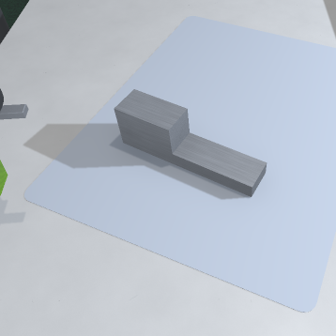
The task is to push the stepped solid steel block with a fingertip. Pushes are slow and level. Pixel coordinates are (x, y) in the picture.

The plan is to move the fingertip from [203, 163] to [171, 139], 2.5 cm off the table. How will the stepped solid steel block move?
It slides along with almost no turn.
